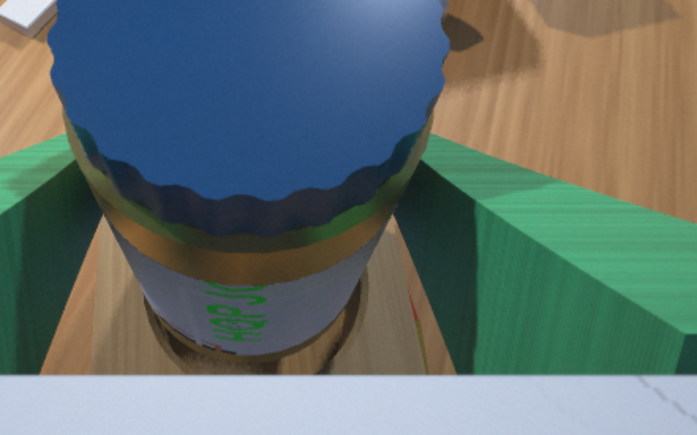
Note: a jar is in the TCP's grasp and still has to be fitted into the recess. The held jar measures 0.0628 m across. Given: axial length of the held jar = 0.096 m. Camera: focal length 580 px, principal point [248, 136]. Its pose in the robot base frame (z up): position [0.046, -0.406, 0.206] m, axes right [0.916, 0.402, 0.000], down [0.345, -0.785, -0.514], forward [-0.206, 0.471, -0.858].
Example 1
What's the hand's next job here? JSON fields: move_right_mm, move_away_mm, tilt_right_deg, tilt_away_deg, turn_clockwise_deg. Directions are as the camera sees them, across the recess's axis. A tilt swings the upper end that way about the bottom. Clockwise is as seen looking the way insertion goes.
{"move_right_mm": 2.5, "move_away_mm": -4.1, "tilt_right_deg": 0, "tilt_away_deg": -1, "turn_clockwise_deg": 0}

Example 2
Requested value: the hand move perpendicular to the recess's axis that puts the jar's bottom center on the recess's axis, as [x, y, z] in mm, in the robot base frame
[3.8, -2.9, 0.0]

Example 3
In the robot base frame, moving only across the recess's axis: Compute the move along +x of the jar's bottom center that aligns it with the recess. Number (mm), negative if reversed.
3.8

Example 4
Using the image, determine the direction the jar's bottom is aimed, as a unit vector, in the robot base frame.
[0.01, -0.01, -1.00]

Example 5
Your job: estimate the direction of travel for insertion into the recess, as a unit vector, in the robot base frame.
[0.00, 0.00, -1.00]
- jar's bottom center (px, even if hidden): [247, 251]
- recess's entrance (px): [255, 275]
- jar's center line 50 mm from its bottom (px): [248, 169]
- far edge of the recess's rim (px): [257, 180]
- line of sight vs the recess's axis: 17 degrees
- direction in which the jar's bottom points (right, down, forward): [0.00, 0.53, 0.85]
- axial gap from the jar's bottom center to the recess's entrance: 9.6 mm
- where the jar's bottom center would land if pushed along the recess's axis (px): [247, 262]
